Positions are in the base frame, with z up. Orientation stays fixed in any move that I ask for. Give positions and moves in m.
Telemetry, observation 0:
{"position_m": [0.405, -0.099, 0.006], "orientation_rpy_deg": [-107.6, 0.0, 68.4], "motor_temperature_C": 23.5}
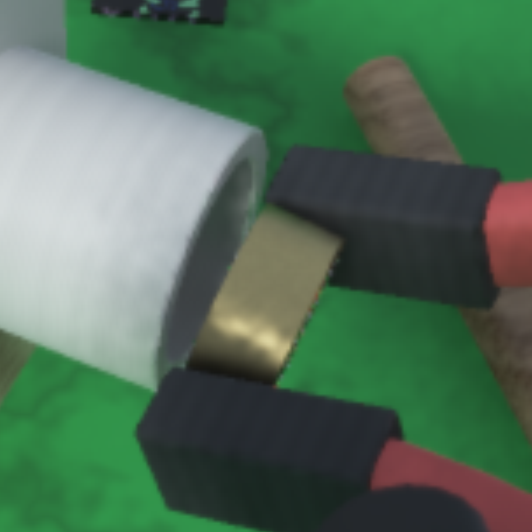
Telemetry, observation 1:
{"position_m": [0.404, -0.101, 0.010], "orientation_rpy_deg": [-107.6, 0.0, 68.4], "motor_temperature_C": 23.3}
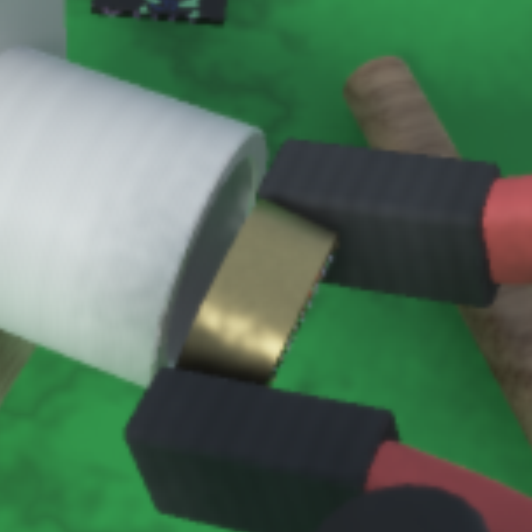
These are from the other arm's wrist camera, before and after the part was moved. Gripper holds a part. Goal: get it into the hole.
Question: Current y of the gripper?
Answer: -0.101
